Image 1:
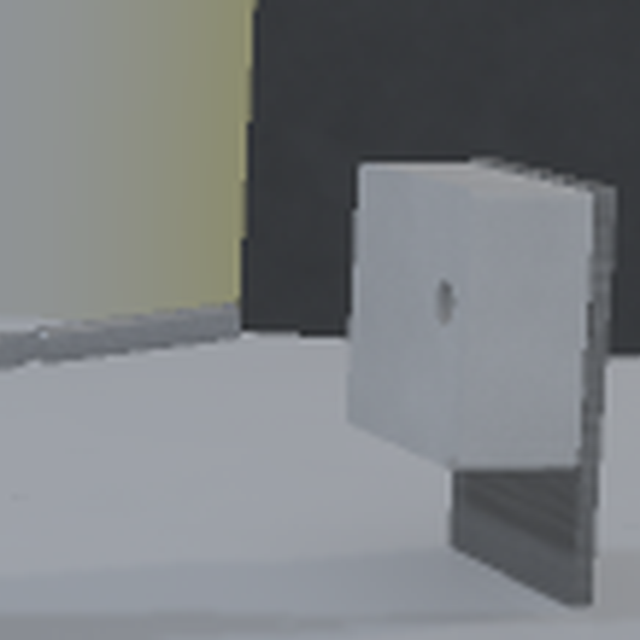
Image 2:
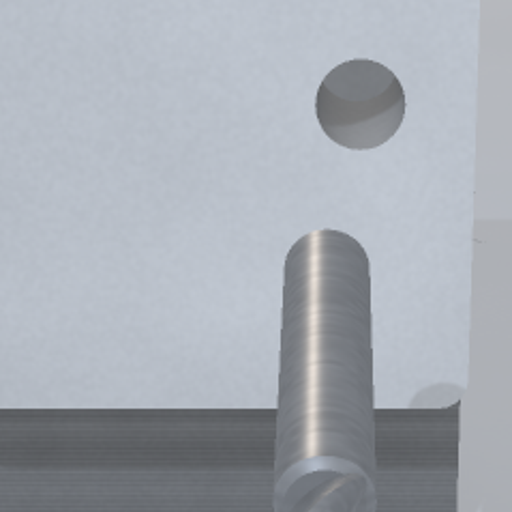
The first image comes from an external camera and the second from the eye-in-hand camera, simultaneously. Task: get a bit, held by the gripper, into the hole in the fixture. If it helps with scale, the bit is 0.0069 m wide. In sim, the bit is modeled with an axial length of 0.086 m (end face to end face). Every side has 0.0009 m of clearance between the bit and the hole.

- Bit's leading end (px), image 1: (237, 320)
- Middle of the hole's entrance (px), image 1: (444, 303)
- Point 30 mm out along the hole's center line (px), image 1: (296, 302)
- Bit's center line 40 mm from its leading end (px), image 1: (30, 347)
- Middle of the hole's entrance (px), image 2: (360, 104)
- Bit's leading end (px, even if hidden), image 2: (327, 266)
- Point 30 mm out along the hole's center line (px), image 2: (366, 184)
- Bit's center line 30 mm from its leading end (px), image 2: (325, 444)
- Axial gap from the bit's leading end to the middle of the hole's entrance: 40.3 mm
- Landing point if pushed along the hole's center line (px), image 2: (326, 146)
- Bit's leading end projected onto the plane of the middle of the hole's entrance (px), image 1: (437, 321)
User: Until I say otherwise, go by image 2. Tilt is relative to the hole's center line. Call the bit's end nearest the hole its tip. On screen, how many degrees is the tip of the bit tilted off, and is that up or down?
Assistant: 7°, up
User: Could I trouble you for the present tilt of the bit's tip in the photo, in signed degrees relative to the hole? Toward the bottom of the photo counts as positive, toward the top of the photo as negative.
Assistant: -7°
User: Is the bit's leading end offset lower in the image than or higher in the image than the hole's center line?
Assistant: Lower
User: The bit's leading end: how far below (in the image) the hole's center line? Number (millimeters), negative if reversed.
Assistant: 4.0
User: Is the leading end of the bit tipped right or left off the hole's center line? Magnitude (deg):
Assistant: 0 deg
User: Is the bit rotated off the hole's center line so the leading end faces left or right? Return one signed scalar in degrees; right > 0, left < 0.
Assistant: 0
